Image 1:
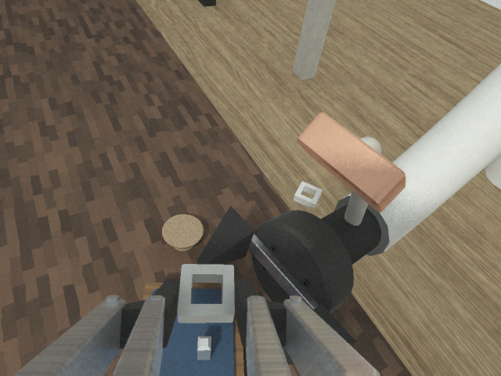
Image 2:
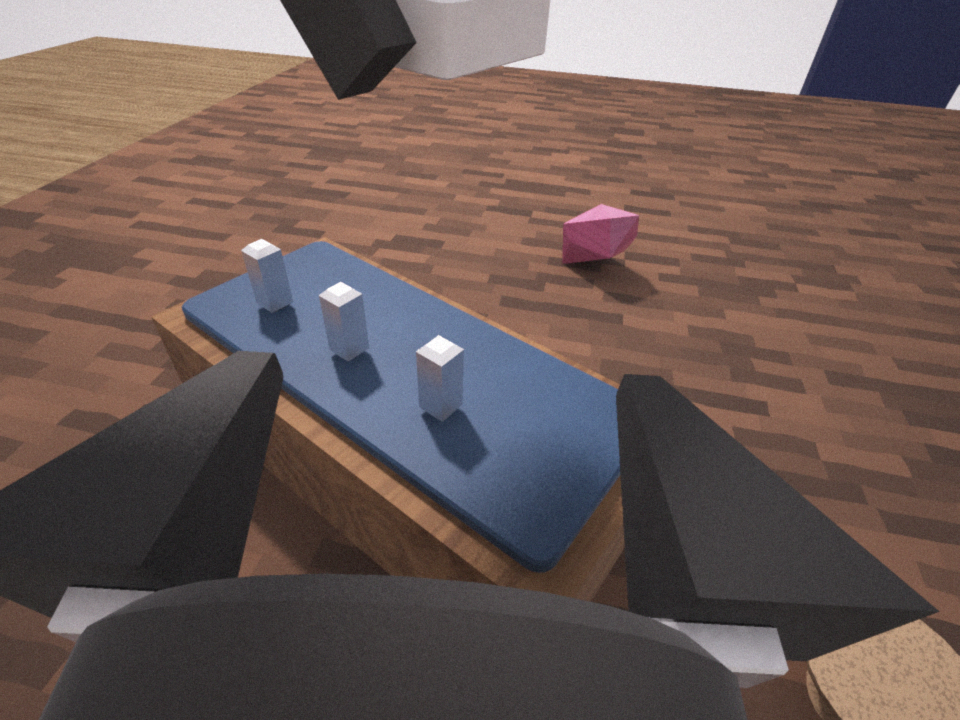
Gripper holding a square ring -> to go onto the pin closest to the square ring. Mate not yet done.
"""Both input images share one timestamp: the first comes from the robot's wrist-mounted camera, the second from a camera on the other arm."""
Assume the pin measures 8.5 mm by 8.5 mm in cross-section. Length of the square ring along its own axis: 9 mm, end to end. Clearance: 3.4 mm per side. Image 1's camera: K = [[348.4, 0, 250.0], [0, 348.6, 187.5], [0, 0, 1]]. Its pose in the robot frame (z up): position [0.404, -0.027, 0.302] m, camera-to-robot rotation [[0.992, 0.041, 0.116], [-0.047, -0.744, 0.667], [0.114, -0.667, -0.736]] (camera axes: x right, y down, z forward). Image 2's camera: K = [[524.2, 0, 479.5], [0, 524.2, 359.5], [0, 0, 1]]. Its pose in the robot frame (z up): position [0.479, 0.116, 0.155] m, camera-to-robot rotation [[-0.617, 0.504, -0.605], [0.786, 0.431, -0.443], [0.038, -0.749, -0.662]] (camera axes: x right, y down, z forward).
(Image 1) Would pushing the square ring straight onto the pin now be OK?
Yes. It's lined up and straight, so push it straight on.
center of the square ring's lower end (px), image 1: [206, 296]
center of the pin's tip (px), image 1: [204, 342]
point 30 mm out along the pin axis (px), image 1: [205, 324]
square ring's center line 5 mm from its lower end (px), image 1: [206, 292]
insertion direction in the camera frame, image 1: [-0.11, 0.67, 0.74]
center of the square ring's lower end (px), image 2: [438, 51]
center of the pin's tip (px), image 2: [439, 344]
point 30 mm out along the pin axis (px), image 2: [438, 234]
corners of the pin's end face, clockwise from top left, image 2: [426, 345], [439, 336], [453, 344], [440, 353]
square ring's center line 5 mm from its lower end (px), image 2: [438, 16]
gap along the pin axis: 63.9 mm
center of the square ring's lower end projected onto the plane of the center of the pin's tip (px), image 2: [442, 346]
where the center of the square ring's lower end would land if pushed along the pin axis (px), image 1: [204, 340]
